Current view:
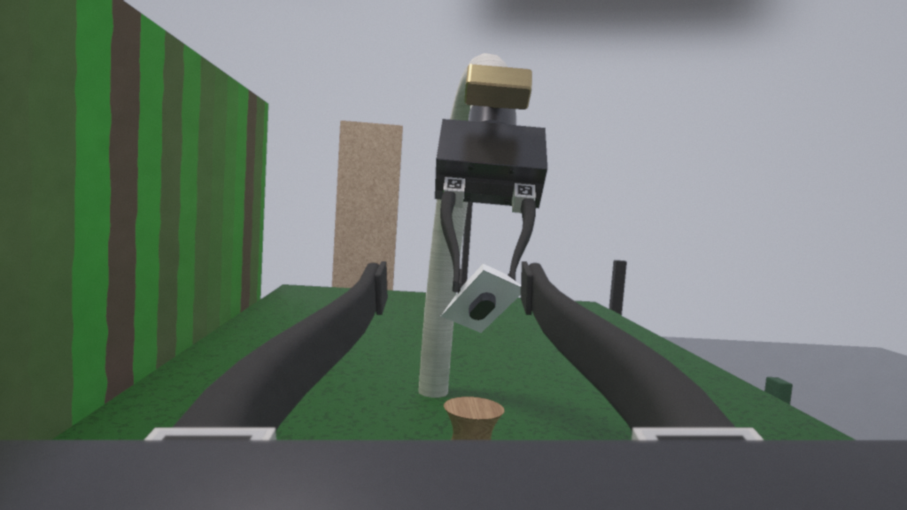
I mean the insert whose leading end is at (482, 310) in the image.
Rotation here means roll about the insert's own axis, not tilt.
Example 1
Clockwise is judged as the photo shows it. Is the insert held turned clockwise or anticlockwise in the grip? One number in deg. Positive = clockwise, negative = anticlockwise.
27.4

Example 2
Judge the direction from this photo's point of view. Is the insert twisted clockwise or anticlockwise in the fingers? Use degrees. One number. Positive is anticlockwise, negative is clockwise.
-27.4

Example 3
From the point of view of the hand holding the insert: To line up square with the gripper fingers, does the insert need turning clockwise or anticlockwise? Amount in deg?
Clockwise, 27.4°
